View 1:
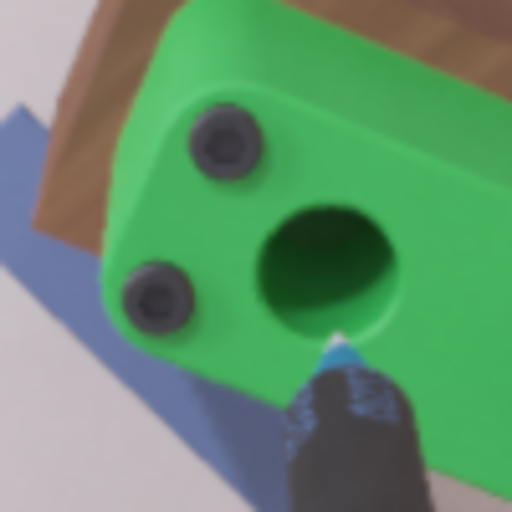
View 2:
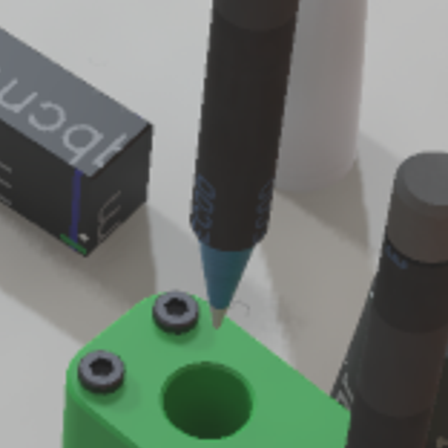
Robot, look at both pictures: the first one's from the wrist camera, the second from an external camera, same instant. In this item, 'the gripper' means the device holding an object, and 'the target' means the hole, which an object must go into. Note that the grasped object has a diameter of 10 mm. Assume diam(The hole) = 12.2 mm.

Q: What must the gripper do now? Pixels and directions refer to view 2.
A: It's lined up and straight, so slide it straight in.

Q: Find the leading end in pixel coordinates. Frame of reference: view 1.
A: (337, 340)

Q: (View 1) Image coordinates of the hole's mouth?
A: (329, 276)

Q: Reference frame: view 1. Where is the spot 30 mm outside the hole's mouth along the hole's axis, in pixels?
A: (344, 386)

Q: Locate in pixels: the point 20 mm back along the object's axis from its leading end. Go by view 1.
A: (349, 422)

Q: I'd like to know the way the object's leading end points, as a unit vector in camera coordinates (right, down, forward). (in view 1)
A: [0.00, -0.43, 0.90]

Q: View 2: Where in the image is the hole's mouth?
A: (208, 400)

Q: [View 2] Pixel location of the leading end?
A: (216, 325)

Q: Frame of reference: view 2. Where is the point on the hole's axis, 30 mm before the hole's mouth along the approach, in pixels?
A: (225, 260)

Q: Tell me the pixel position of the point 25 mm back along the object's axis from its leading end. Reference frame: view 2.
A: (231, 202)

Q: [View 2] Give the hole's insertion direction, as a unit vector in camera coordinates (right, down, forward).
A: [-0.03, 0.59, 0.81]

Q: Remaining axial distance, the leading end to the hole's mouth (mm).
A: 17 mm

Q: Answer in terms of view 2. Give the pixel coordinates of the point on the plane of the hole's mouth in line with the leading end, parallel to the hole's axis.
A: (207, 403)

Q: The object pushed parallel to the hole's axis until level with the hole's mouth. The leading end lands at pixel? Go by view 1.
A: (329, 281)
